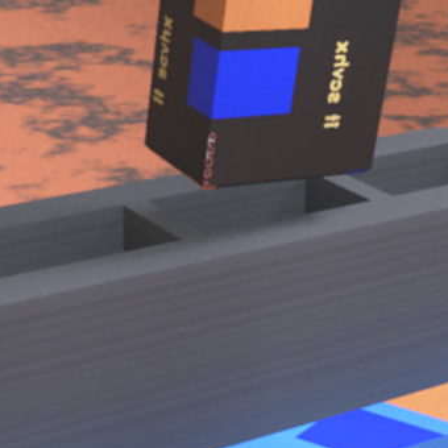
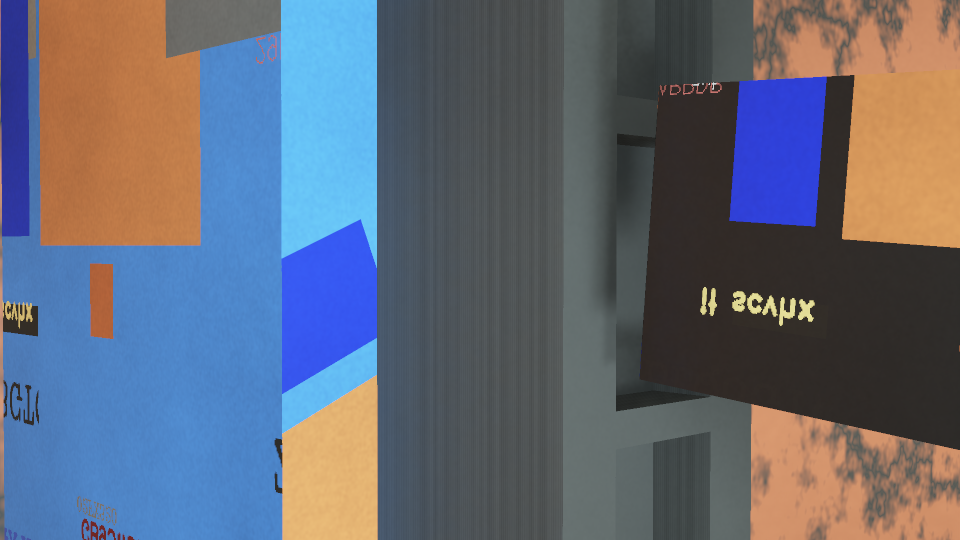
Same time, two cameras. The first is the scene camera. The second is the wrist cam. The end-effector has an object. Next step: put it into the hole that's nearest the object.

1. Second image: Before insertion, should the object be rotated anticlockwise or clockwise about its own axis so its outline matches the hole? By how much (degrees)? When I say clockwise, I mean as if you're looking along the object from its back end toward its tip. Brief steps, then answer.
Across its tip, its midline runs from (691,367) to (709,101)
Matched to the hole, that would run from (692,367) to (708,101)
So it's rolled about 1° clockwise
Answer: Anticlockwise, 1°
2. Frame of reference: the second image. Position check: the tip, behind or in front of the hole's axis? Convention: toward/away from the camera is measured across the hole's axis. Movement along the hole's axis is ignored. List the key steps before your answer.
The second image: tip at (700,235), hole at (666,271)
The first image: tip at (257,161), hole at (259,200)
Let g be the gap along the axis, d the offset away from the second image's camera, and s the offset downward in the second image
s ≈ -4.5 mm
In the second image it looks 4.0 mm out along the axis: 0.8 g + 0.6 d + 0.01 s = 4.0
In the first image it looks -0.5 mm across the axis (right is positive): -0.56 d + 0.83 s = -0.5
Solving: g = 9.4 mm, d = -5.8 mm
Answer: In front
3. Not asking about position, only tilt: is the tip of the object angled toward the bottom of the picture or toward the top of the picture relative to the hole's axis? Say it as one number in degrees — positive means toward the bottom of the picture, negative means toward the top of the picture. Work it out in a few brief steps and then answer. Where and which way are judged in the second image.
Tip at (700,235)
30 mm back along its center line: (932,254)
If it were straight, that would be at (948,233)
The difference has a component of 21.1 px toward the bottom of the picture
At about 10.02 px/mm, that's 21.1 / 10.02 = 2.1 mm
Its back end leans asin(2.1 / 30) = 4° that way, so its tip points toward the top of the picture
Answer: -4
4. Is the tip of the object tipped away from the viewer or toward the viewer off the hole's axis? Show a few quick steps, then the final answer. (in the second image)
If it were straight, the object would be seen about 55° from end-on
It's seen about 49° from end-on
Its back end leans 55 - 49 = 6° toward the viewer, so its tip points away from the viewer
Answer: Away
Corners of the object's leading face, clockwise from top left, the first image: (150,150), (305,136), (363,172), (204,189)
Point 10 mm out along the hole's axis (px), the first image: (261,145)
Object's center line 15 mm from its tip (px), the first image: (270,75)
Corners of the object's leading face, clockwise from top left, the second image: (658,93), (757,108), (738,364), (639,370)
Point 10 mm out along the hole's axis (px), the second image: (731,272)
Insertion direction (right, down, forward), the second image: [-0.69, -0.02, 0.72]
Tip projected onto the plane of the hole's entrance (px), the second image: (637,235)
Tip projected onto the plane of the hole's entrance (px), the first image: (256,214)
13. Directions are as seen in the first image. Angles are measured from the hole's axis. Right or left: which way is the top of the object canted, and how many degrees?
Right, 6 degrees
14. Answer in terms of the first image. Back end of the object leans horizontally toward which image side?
Right
